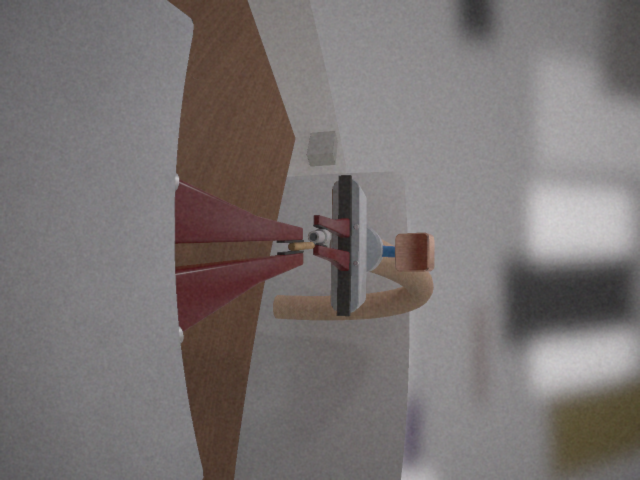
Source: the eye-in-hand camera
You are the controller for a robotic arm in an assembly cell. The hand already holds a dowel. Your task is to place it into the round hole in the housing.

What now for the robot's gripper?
Shift the dowel 5.1 mm up in the image and 0.9 mm farther from the camera. Then push it straight in.
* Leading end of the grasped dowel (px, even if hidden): (311, 245)
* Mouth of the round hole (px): (313, 236)
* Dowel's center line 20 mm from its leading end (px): (300, 246)
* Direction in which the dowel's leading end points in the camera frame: [0.25, 0.00, 0.97]
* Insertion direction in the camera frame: [0.26, -0.01, 0.96]
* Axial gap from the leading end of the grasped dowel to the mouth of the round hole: 8.4 mm
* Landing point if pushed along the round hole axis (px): (315, 245)
